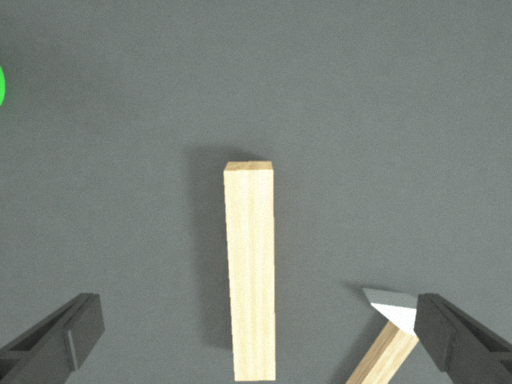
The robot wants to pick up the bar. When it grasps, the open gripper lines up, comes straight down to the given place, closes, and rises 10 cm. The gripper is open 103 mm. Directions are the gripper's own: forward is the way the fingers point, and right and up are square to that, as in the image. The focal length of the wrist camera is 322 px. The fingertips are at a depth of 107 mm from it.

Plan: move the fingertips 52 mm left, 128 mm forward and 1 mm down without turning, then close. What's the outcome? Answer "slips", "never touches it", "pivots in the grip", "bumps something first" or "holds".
bumps something first

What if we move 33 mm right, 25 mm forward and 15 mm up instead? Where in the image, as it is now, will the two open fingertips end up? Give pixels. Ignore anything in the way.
(211, 239) and (474, 239)

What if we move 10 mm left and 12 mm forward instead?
(90, 291) and (371, 291)

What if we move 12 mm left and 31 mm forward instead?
(107, 265) and (351, 265)
